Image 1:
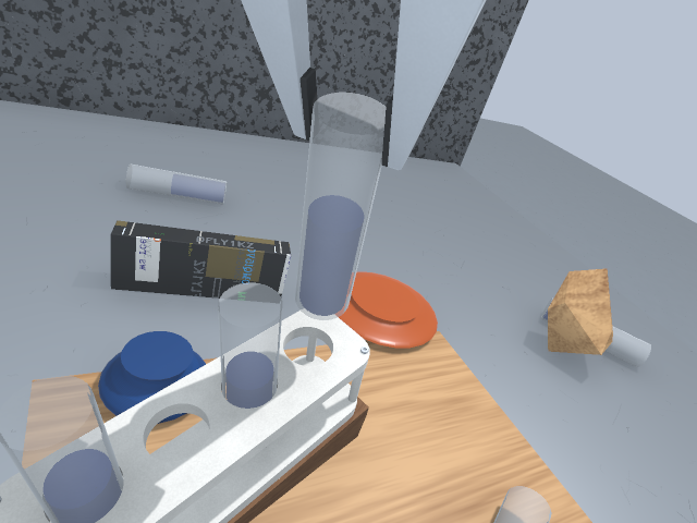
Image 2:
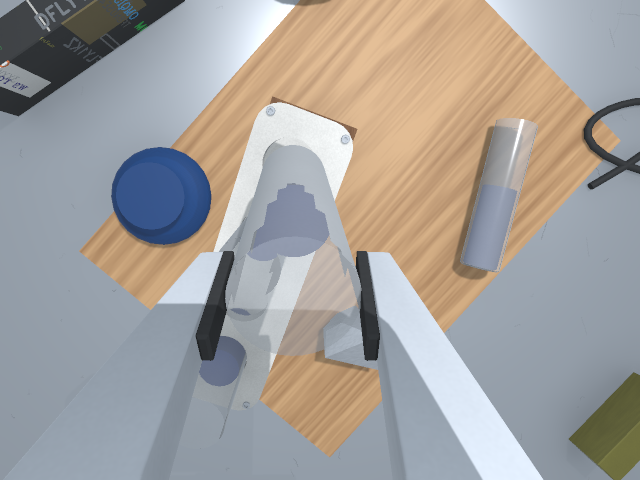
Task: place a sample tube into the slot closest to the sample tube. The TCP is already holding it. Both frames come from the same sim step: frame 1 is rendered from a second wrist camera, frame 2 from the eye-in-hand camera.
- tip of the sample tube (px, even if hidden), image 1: [322, 299]
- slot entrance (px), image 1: [308, 345]
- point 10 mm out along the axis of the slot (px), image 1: [310, 332]
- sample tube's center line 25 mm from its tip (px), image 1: [328, 262]
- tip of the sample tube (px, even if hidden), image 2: [293, 176]
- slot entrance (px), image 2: [289, 165]
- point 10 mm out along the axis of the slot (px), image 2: [287, 167]
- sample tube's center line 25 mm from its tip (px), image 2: [293, 194]
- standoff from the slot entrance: 36 mm
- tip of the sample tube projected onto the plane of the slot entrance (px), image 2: [298, 168]
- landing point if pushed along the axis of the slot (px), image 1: [314, 350]

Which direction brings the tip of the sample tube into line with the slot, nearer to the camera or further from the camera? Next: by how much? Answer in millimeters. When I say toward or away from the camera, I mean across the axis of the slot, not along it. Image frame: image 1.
3 mm further

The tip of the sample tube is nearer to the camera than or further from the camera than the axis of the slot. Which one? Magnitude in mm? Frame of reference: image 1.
3 mm nearer

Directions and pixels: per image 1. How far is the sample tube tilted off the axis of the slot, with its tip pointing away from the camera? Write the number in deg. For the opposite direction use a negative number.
8

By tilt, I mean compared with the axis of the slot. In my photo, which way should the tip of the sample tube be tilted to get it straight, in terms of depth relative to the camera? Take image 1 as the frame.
Toward the camera

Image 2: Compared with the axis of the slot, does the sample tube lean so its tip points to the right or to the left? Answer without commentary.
left

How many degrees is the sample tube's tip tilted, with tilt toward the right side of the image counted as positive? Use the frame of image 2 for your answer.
-3°
